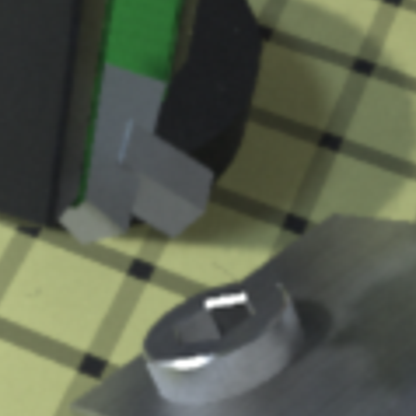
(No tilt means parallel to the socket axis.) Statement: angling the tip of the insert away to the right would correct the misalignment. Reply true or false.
false
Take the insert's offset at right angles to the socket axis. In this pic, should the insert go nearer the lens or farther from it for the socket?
Farther
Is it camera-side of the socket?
Yes.
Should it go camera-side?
No.
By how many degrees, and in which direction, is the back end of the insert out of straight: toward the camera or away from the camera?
19.7°, toward the camera
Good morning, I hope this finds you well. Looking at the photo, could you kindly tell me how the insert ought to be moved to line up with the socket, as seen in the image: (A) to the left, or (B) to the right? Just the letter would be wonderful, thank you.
A
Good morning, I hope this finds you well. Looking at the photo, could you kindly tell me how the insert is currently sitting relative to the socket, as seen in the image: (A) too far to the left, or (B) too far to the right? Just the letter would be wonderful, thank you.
B
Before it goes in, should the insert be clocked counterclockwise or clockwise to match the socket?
clockwise
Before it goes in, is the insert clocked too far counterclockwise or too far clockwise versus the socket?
counterclockwise
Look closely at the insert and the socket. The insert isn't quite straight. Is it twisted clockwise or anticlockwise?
anticlockwise
